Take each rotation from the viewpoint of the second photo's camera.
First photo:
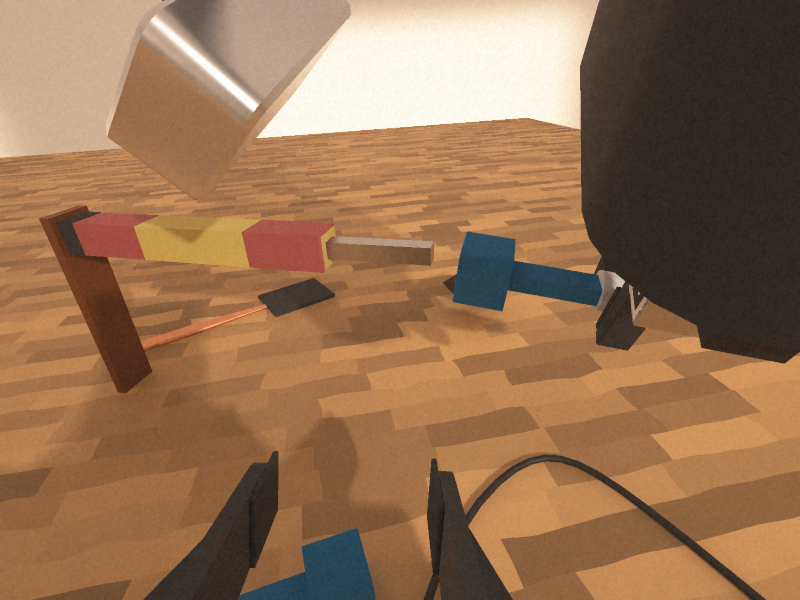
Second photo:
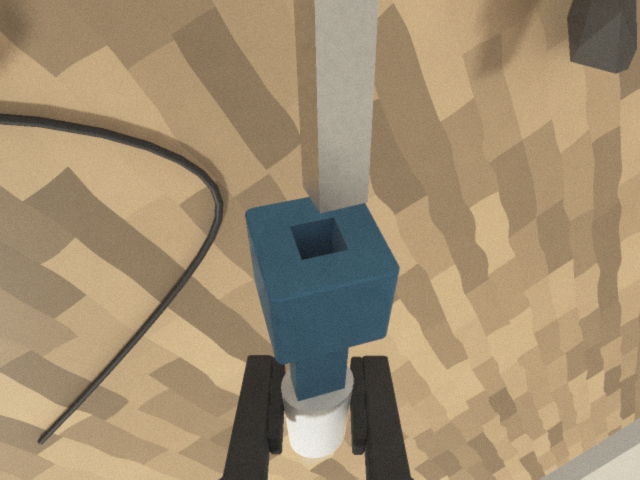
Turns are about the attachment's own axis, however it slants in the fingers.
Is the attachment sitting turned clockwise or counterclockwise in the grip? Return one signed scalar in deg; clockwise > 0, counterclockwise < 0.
-17
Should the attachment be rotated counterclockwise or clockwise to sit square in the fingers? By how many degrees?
17° clockwise
